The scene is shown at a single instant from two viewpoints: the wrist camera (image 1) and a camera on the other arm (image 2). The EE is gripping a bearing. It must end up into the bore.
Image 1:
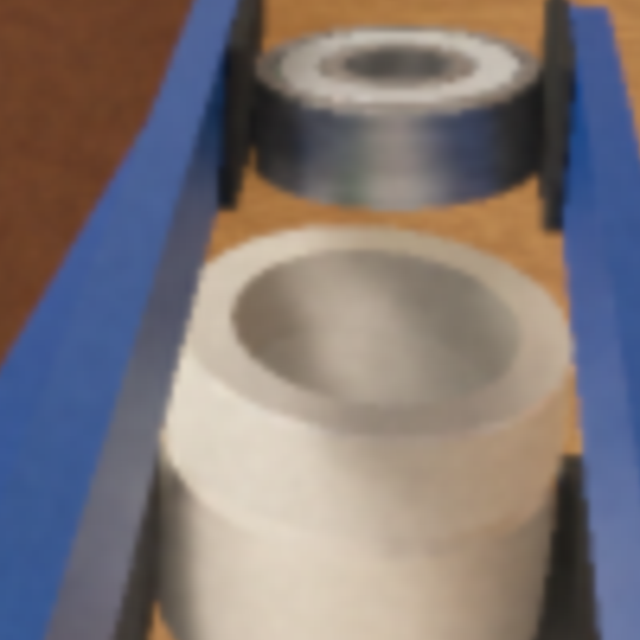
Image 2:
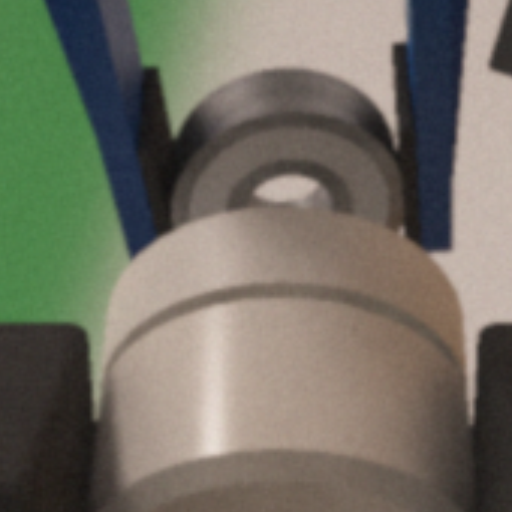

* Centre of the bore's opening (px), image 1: [377, 322]
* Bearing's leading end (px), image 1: [397, 158]
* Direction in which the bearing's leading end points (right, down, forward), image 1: [-0.01, 0.98, 0.18]
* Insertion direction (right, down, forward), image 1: [-0.11, 0.95, 0.30]
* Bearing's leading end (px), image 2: [289, 213]
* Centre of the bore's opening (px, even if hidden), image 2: [285, 330]
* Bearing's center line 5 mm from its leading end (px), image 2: [285, 178]
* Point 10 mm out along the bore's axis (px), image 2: [287, 240]
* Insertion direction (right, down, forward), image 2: [0.00, 0.84, -0.55]
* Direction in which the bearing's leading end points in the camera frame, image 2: [0.09, 0.75, -0.66]
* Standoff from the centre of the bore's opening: 13 mm
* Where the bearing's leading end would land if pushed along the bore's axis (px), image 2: [288, 329]
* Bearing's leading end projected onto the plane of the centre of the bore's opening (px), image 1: [379, 323]

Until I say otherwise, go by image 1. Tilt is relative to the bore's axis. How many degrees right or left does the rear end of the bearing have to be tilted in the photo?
6° right.

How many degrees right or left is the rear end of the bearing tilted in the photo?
6° left.

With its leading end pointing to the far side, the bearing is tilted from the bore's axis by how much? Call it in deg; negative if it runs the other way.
-7
